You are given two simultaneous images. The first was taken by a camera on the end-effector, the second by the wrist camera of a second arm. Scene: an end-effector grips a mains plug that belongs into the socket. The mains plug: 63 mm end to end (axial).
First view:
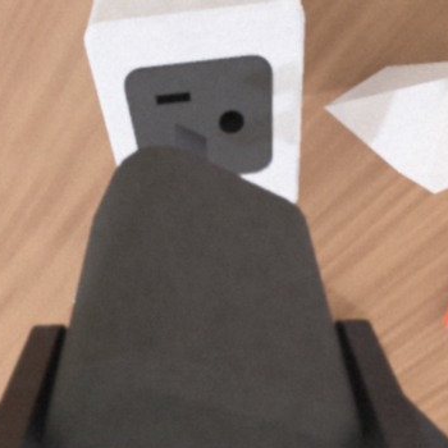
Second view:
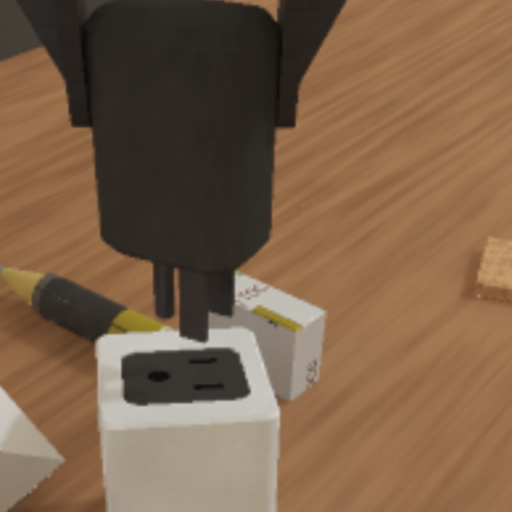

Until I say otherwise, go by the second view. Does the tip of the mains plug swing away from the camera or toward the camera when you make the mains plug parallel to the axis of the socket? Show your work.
If it were straight, the mains plug would be seen about 66° from end-on
It's seen about 60° from end-on
Its tail end leans 66 - 60 = 6° toward the camera, so its tip points away from the camera
=> toward
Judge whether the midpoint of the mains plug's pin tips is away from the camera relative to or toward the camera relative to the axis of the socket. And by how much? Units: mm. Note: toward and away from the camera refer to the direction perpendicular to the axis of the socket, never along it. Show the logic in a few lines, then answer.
The second view: tip at (187, 321), socket at (183, 374)
The first view: tip at (198, 171), socket at (202, 125)
Let g be the gap along the axis, d the offset away from the second view's camera, and s the offset to the right in the second view
s ≈ 1.2 mm
In the second view it looks 11.9 mm out along the axis: 0.89 g + 0.46 d = 11.9
In the first view it looks 8.5 mm out along the axis: 0.51 g + 0.86 d - 0.01 s = 8.5
Solving: g = 11.9 mm, d = 2.8 mm
=> 2.8 mm away
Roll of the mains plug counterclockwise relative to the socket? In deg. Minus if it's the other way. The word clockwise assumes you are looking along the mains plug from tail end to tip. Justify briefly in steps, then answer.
Across its tip, its midline runs from (156, 312) to (219, 330)
Matched to the socket, that would run from (151, 323) to (223, 319)
So it's rolled about 34° clockwise
=> -34
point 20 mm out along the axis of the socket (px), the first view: (205, 185)
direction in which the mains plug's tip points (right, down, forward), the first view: [-0.02, -0.71, 0.71]
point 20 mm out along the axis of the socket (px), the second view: (181, 292)
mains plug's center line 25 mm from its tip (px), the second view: (185, 214)
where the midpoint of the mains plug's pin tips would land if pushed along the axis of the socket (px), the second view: (188, 369)
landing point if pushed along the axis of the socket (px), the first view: (197, 137)
